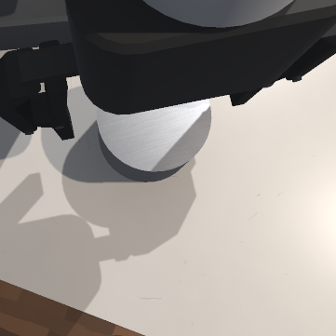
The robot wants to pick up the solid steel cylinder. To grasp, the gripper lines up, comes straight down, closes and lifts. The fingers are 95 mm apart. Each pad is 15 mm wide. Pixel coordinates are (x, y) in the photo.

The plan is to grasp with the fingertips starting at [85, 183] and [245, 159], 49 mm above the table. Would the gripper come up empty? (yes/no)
yes
